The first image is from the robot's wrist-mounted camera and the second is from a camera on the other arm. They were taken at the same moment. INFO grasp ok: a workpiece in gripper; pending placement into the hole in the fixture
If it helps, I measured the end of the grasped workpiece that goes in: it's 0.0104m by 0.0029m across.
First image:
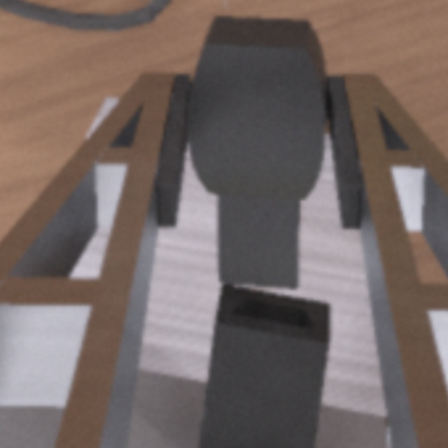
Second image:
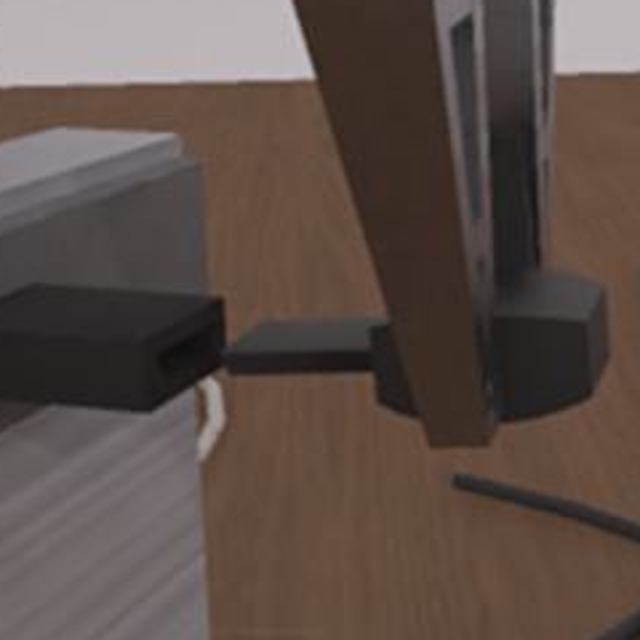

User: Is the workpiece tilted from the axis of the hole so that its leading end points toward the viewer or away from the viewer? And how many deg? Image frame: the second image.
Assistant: 5 degrees toward
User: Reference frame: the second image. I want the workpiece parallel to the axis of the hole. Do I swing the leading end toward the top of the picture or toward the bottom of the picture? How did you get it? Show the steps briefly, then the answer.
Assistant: Leading end at (242,349)
30 mm back along its center line: (549,341)
If it were straight, that would be at (541,374)
The difference has a component of 34.0 px toward the top of the picture
At about 10.85 px/mm, that's 34.0 / 10.85 = 3.1 mm
Its rear end leans asin(3.1 / 30) = 6° that way, so its leading end points toward the bottom of the picture
Answer: Up
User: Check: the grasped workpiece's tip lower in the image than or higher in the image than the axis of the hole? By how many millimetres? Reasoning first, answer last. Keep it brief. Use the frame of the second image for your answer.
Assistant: Leading end at (242,349), hole at (187,353)
Gap along the axis ≈ 4.3 mm
Pushed straight in, it lands at (201,346)
Its miss has a component of 7.8 px toward the top of the picture
Scale that way ≈ 10.56 px/mm
Offset = 7.8 / 10.56 = 0.7 mm
Answer: 0.7 mm higher
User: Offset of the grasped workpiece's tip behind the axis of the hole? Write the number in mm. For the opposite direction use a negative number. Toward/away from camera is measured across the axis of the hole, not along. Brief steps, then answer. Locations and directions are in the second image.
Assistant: The second image: leading end at (242,349), hole at (187,353)
The first image: leading end at (259,278), hole at (273,312)
Let g be the gap along the axis, d the offset away from the second image's camera, and s the offset downward in the second image
s ≈ -0.7 mm
In the second image it looks 4.9 mm out along the axis: 0.87 g + 0.49 d = 4.9
In the first image it looks -2.5 mm across the axis (right is positive): -0.95 d + 0.32 s = -2.5
Solving: g = 4.3 mm, d = 2.4 mm
Answer: 2.4
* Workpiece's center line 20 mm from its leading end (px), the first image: (259,140)
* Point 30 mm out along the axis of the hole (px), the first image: (303,97)
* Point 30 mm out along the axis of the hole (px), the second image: (488,378)
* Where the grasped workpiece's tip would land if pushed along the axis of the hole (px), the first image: (255,308)
